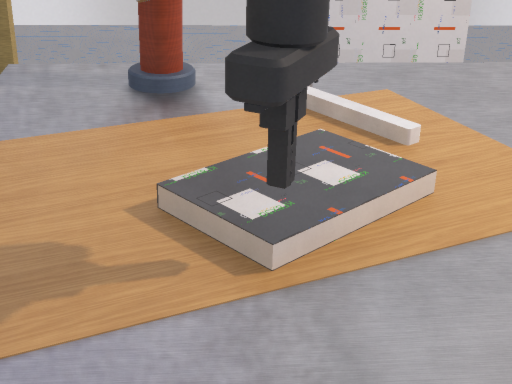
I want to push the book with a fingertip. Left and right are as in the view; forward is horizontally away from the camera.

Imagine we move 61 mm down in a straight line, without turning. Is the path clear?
No.
